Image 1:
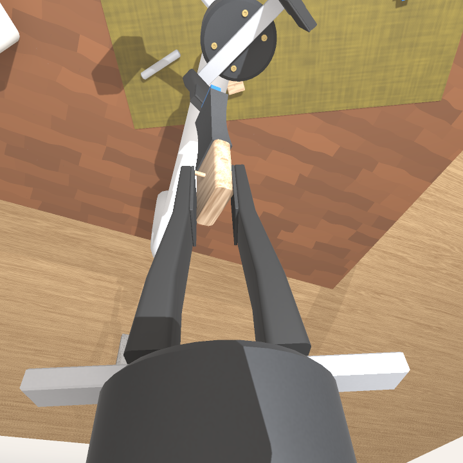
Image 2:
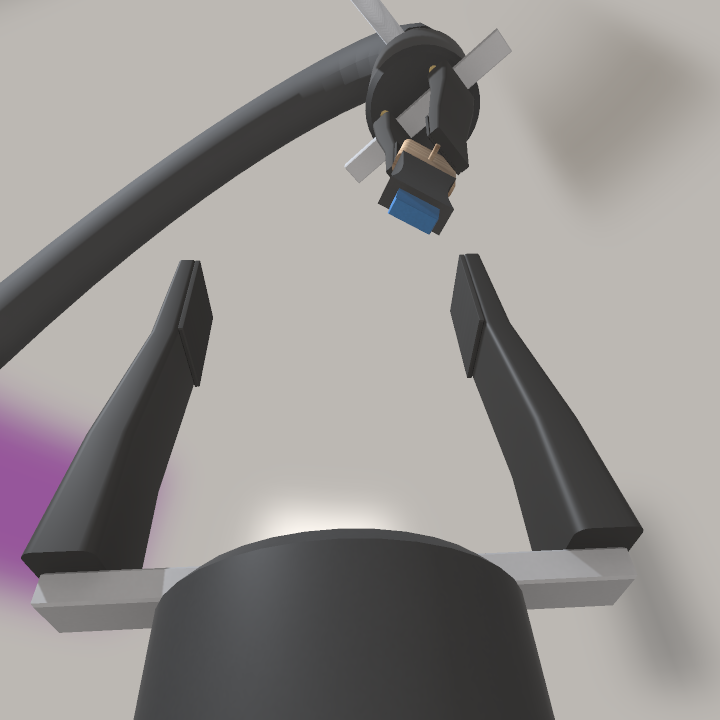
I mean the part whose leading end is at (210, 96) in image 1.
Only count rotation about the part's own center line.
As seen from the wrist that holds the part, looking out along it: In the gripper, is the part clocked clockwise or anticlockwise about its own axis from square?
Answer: Clockwise

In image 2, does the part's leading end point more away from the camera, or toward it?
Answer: Toward
